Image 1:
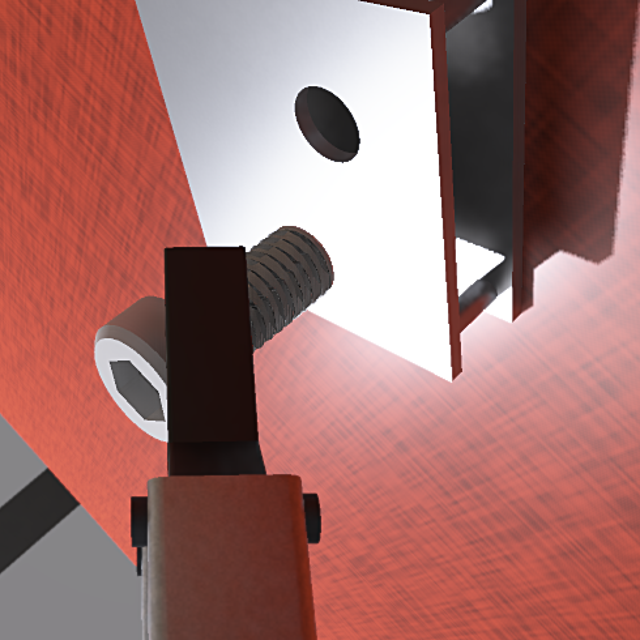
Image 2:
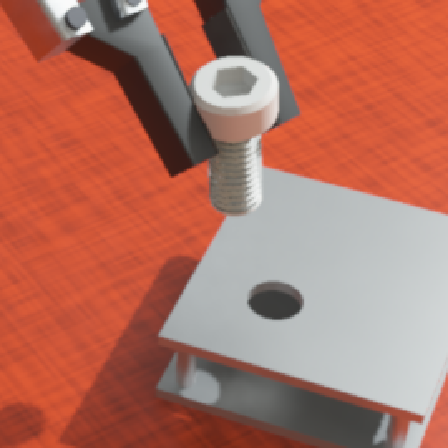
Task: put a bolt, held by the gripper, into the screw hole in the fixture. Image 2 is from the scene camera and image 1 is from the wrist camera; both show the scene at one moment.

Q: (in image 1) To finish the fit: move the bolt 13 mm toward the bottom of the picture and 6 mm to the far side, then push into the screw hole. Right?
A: No. That move goes the wrong way. Swing the bolt's tail end 7° to the far side, pivoting on its leading end. Shift the bolt 13 mm toward the top of the picture and 6 mm to the far side. Then guide it straight in.
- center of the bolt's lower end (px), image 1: [303, 259]
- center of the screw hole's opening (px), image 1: [326, 125]
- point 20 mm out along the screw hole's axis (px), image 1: [237, 195]
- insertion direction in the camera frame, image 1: [0.73, -0.61, 0.31]
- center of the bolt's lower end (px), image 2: [235, 199]
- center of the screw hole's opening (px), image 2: [275, 300]
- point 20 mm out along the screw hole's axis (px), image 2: [284, 234]
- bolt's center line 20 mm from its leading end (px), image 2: [234, 131]
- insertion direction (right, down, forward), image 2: [-0.01, 0.63, 0.78]
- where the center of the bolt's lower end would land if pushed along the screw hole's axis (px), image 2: [228, 270]
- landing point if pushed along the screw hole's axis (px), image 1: [400, 178]

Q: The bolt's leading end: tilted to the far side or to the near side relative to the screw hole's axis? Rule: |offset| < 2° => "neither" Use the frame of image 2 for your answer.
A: far side

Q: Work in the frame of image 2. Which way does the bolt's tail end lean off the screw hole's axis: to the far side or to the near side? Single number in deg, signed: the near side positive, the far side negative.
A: +5
